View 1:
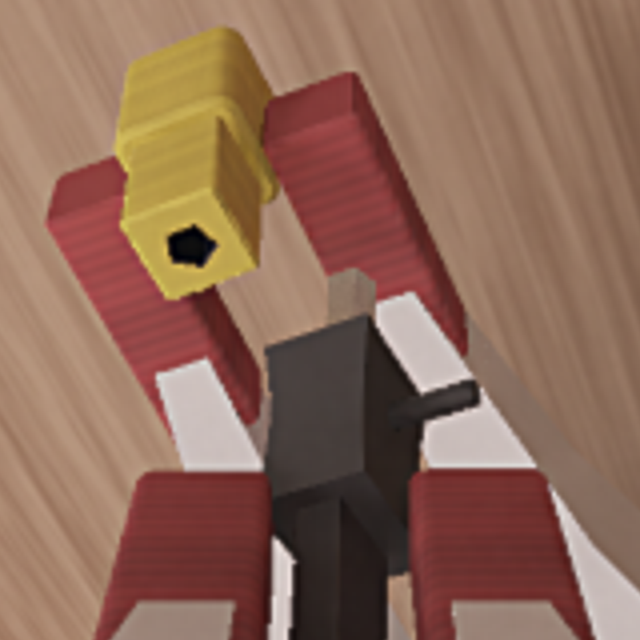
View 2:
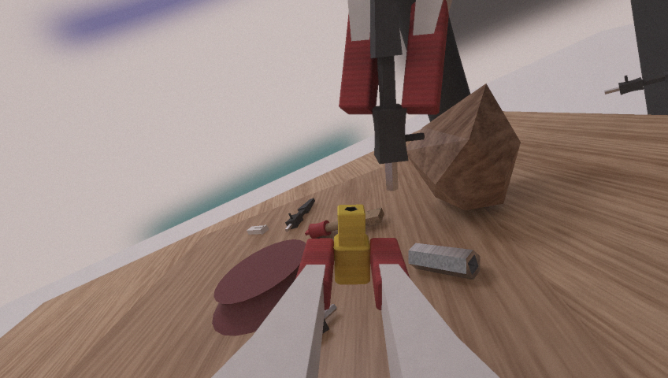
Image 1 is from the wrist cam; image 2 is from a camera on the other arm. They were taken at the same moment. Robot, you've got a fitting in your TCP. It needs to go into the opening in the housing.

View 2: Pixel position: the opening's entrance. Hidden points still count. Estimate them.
(351, 208)

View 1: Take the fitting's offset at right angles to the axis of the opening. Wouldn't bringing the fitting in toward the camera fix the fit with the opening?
No

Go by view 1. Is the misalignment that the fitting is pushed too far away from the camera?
No

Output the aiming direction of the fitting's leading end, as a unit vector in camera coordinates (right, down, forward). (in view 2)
[0.11, 0.93, 0.36]

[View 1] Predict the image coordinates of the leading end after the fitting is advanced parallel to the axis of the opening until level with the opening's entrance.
(349, 227)

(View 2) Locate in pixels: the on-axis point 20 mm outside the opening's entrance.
(350, 146)

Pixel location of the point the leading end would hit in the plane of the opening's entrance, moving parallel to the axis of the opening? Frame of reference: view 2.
(391, 212)

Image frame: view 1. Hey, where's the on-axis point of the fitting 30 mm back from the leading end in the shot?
(339, 610)

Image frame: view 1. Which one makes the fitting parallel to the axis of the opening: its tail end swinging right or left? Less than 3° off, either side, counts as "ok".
ok

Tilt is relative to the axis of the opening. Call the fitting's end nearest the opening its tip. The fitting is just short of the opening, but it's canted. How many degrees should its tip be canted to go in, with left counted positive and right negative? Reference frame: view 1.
+2°

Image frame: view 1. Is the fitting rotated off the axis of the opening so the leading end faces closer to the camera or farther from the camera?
Closer

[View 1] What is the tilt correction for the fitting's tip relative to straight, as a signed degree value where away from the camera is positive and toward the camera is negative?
+5°

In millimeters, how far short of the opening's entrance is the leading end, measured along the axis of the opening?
7.4 mm

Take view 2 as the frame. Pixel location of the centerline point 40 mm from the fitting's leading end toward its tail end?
(384, 44)

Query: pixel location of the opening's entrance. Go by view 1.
(190, 247)

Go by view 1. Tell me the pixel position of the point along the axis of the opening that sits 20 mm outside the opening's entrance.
(175, 414)

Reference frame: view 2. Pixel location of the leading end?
(392, 189)

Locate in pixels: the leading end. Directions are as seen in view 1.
(351, 284)

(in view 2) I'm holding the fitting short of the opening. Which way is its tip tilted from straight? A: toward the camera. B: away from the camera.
B
